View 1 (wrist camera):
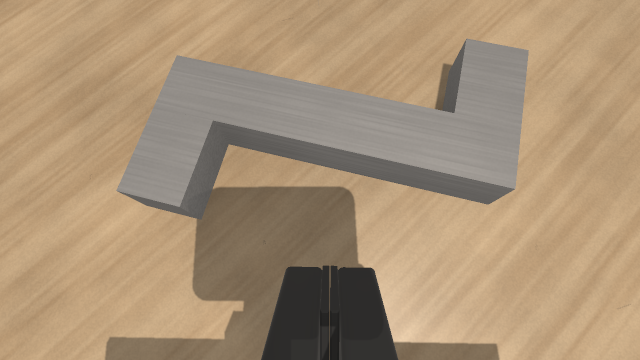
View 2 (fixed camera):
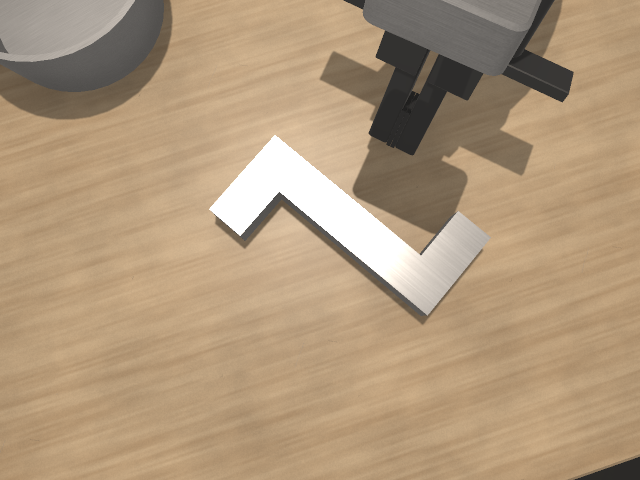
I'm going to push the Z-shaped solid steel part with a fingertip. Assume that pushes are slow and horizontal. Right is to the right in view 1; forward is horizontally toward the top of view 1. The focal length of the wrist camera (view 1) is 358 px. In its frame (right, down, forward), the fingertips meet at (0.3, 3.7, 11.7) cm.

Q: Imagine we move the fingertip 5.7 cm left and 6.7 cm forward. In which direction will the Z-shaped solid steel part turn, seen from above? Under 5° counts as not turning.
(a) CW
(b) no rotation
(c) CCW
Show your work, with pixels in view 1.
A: The push goes from (329, 293) to (183, 112).
In view 1, it goes mostly up.
The center of mass is at (332, 130).
The push's line passes left of the center of mass.
Pushing up, left of the center of mass, turns it clockwise.
Answer: a
